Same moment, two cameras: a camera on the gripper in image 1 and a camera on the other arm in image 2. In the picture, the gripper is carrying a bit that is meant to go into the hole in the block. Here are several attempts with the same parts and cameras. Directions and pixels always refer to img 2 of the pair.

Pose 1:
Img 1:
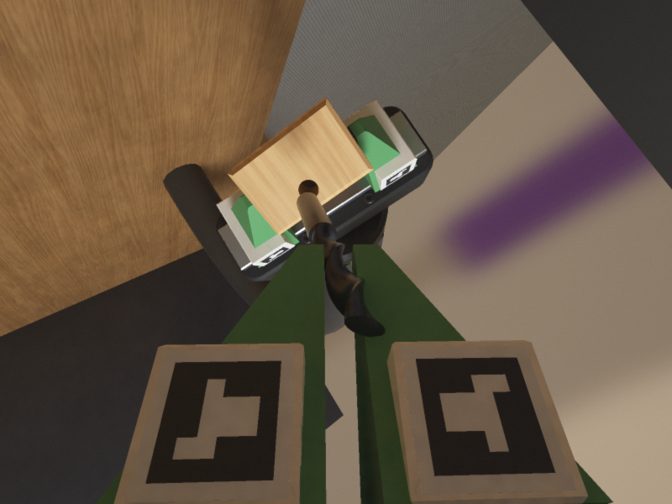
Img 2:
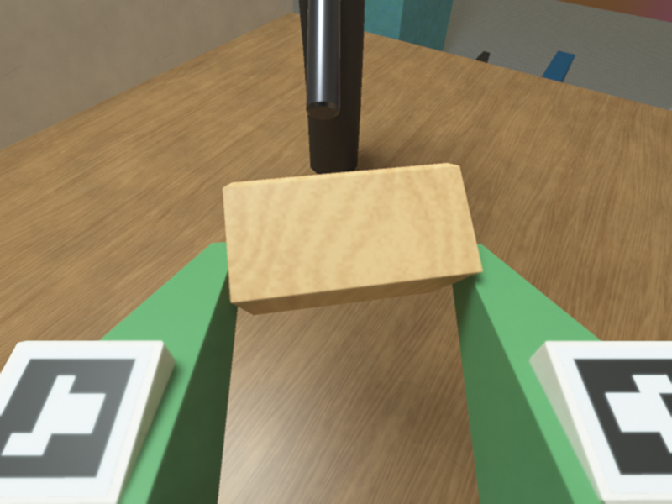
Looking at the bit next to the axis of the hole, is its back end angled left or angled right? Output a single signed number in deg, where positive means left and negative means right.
-8
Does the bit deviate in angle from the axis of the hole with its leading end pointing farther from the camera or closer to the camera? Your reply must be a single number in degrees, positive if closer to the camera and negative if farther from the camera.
-3
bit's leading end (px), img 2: (322,113)
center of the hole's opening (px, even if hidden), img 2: (332,186)
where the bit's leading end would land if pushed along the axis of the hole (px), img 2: (332,186)

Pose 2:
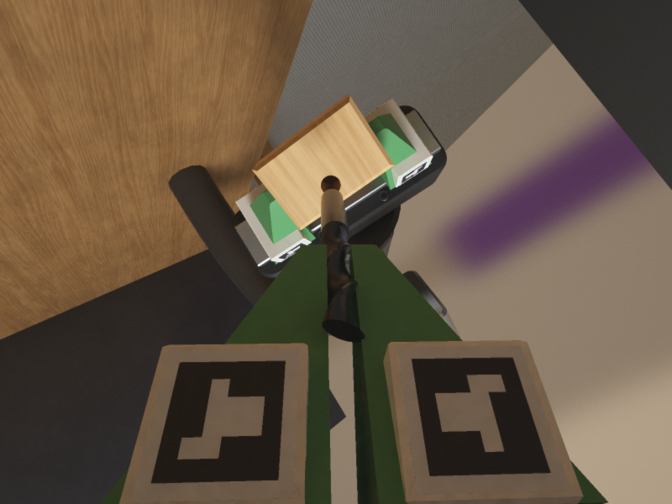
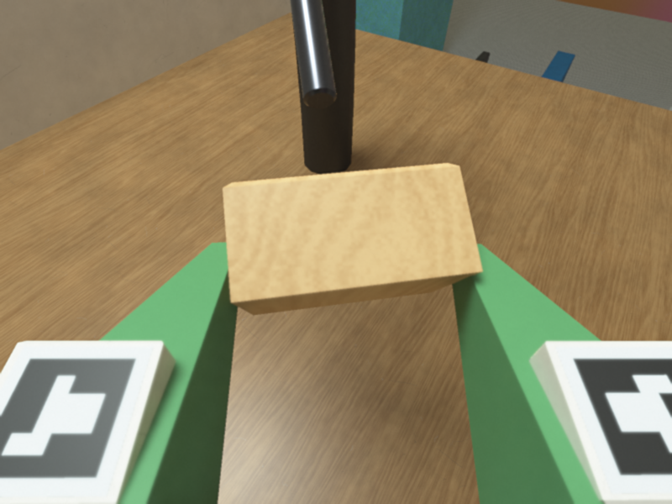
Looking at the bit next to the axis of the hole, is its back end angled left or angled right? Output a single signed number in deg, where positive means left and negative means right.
0
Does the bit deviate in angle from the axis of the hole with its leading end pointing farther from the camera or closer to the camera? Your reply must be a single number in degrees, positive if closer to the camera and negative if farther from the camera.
0
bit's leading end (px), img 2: (320,101)
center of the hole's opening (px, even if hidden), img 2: (332,186)
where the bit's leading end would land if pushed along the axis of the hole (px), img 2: (332,186)

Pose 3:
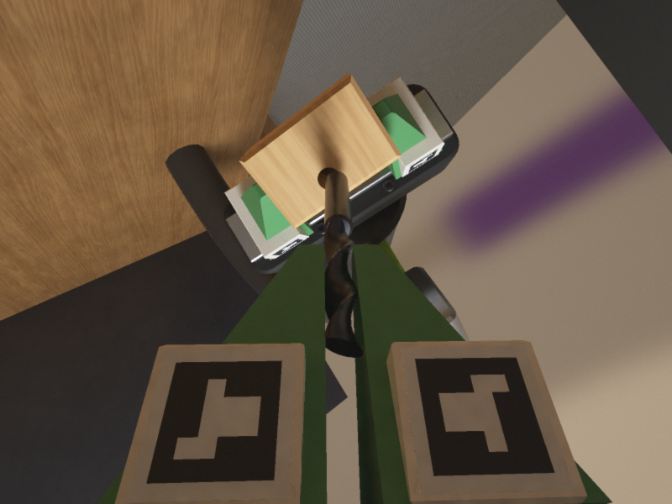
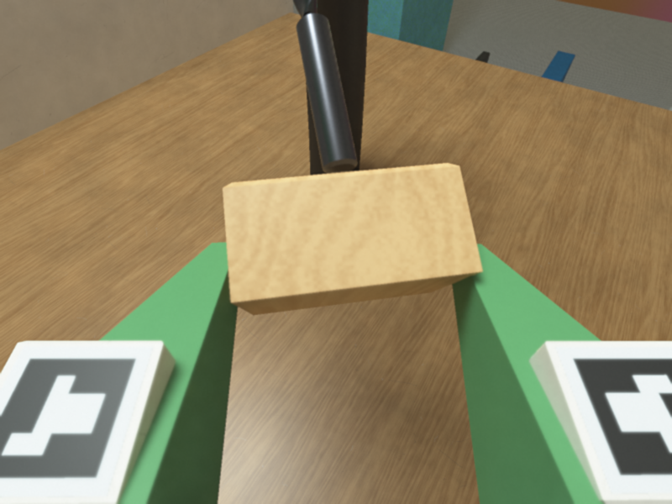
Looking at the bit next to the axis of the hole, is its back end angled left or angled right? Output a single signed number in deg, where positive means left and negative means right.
3
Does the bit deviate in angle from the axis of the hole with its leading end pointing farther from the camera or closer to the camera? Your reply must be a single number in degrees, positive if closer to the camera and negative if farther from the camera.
-4
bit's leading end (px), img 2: (340,169)
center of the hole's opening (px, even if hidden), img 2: (332,186)
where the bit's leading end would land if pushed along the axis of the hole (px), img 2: (342,183)

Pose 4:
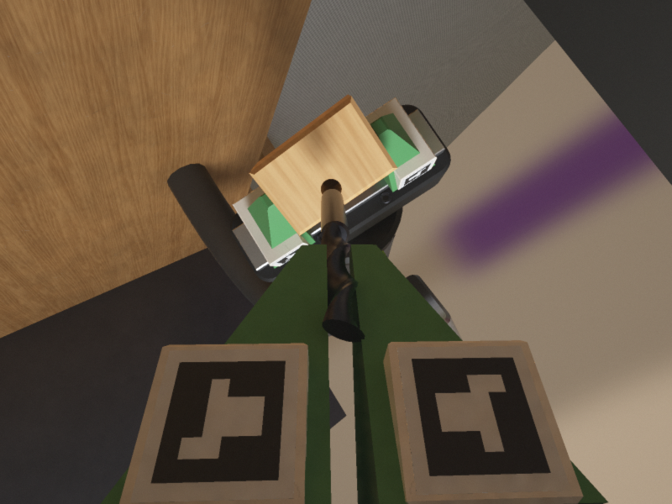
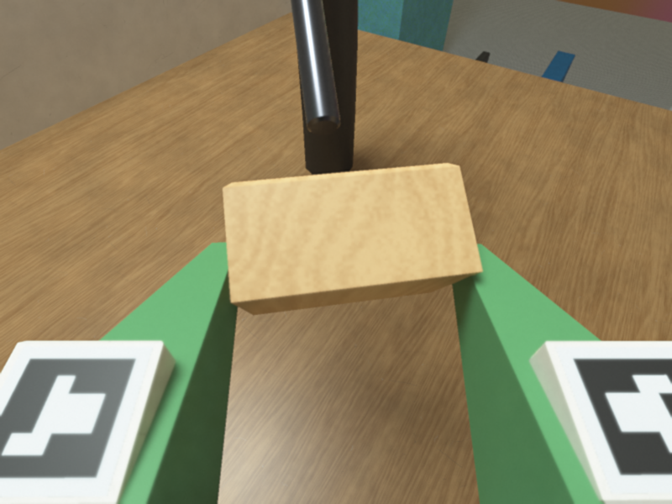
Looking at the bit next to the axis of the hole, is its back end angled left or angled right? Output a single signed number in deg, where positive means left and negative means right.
0
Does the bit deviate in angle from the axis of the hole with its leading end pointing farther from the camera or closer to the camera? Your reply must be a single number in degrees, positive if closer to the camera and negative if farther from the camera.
0
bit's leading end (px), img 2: (324,128)
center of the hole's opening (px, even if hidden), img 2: (332,186)
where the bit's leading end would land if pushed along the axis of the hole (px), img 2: (332,186)

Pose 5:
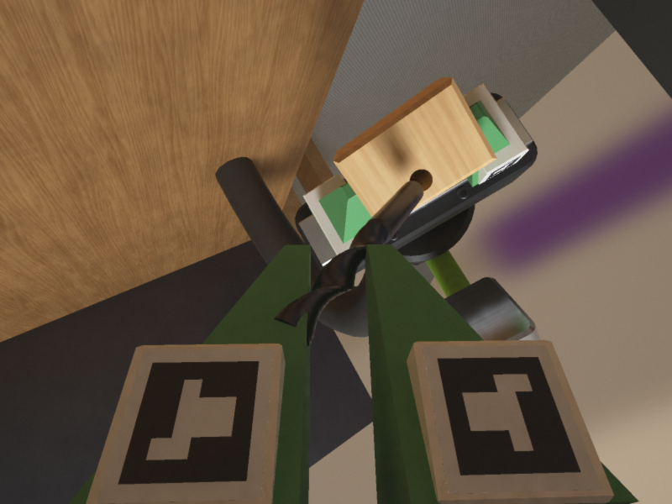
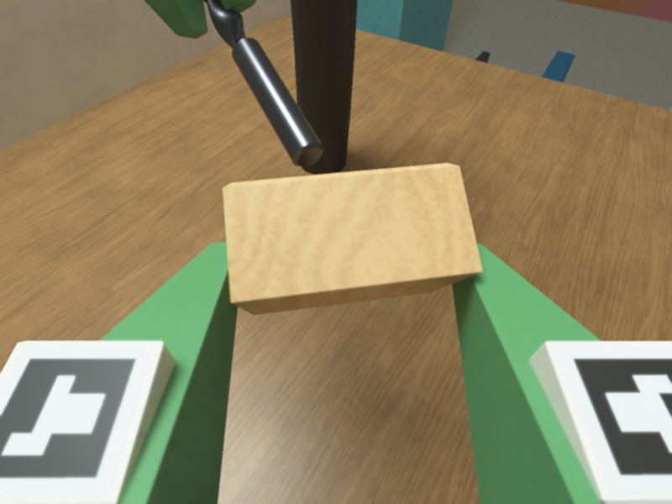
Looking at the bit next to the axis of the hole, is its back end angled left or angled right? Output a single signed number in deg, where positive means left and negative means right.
21
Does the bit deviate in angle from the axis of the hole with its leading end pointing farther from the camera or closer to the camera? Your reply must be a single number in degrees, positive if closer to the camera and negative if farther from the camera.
7
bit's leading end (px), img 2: (309,157)
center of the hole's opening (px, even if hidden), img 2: (332,186)
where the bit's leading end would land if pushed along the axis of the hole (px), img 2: (313,189)

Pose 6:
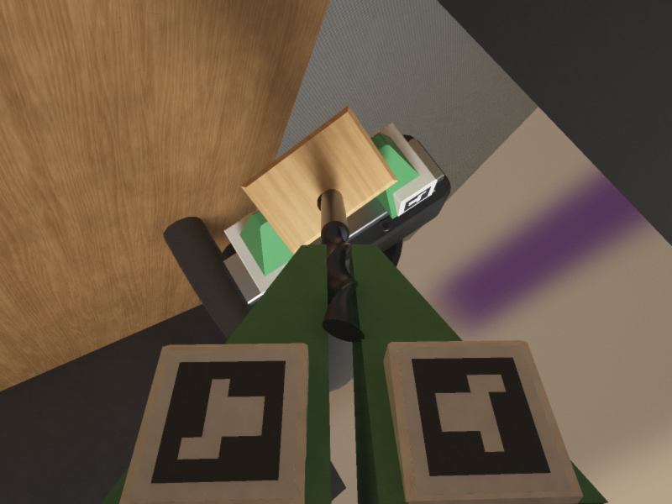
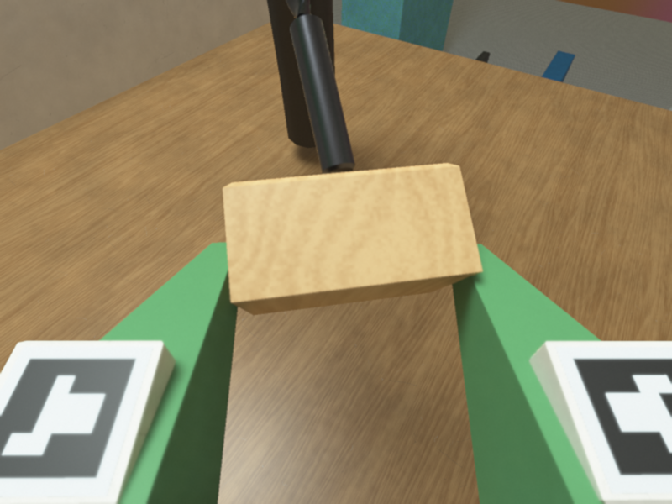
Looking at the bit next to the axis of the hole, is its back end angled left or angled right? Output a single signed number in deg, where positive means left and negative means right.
5
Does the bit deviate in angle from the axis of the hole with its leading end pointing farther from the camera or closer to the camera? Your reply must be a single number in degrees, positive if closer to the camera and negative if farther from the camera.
-7
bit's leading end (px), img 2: (339,172)
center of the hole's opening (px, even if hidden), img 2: (332,186)
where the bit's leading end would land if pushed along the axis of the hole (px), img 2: (341,187)
